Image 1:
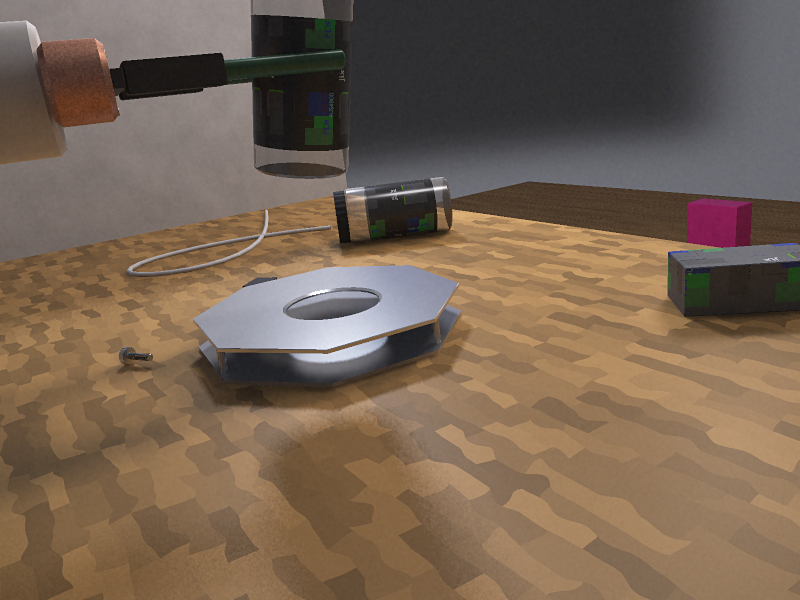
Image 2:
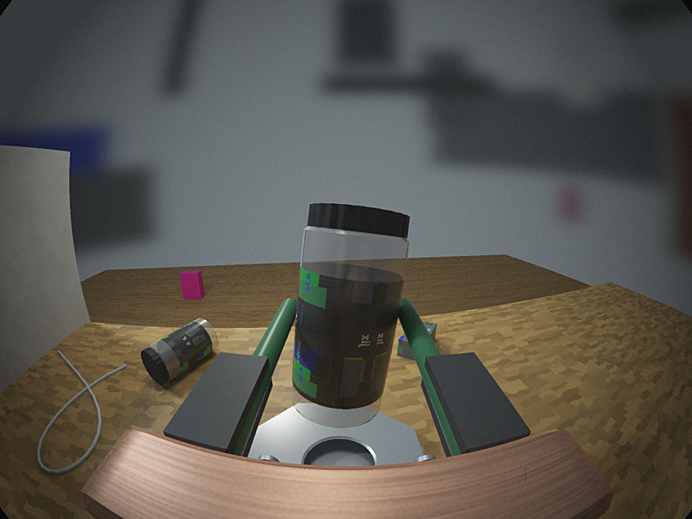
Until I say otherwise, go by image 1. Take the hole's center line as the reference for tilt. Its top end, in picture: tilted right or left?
right
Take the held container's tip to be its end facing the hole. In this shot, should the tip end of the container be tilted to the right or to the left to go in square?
It should be tilted to the right.
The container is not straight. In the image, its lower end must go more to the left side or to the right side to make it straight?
right
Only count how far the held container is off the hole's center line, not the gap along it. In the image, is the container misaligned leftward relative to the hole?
Yes
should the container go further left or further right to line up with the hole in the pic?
further right
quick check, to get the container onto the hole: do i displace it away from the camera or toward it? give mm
away from the camera, 1 mm
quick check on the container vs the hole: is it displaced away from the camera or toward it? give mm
toward the camera, 1 mm
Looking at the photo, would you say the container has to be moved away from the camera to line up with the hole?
Yes
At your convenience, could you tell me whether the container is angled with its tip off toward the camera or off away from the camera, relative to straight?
Away
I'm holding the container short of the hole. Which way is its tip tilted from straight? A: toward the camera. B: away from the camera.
B
